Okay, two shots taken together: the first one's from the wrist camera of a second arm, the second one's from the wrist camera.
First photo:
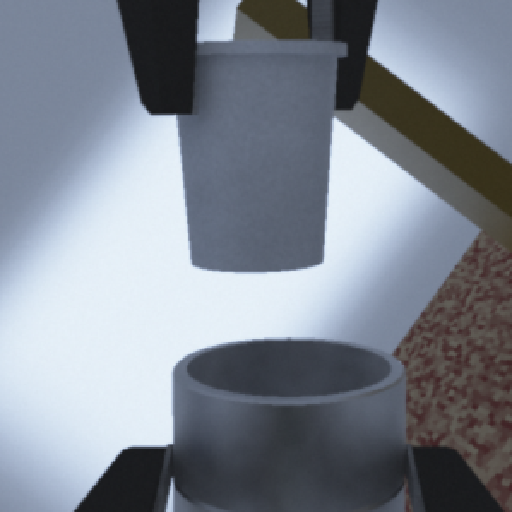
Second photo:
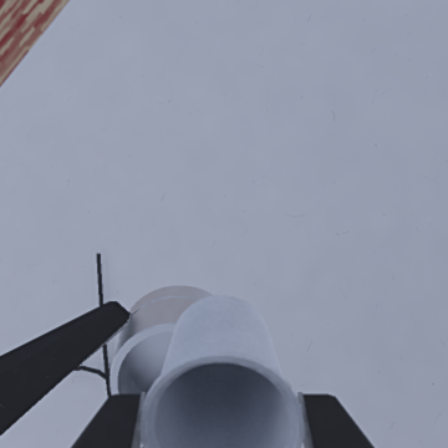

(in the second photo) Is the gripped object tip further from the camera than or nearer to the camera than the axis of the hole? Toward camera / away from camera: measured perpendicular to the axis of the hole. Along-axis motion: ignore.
Nearer
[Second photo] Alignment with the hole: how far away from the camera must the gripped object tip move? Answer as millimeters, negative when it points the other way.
19.8
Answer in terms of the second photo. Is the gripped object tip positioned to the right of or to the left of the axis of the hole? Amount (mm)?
Right, 10.5 mm
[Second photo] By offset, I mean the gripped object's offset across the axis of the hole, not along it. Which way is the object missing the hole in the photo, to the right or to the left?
It's missing it to the right.
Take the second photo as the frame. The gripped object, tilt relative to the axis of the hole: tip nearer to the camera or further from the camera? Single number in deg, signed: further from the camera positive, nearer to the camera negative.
1
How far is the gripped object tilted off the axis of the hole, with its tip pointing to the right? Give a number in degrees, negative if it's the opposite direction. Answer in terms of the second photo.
0
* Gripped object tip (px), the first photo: (257, 261)
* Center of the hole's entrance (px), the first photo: (289, 365)
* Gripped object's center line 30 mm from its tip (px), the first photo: (254, 83)
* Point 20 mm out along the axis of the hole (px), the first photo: (289, 231)
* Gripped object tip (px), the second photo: (221, 339)
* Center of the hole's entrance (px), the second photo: (175, 384)
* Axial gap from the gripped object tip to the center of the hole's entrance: 11.8 mm
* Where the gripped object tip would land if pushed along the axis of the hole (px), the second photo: (221, 316)
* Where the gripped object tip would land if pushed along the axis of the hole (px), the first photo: (257, 330)
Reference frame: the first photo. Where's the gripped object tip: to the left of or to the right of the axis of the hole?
Left
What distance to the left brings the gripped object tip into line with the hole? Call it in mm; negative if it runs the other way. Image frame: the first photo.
-5.0
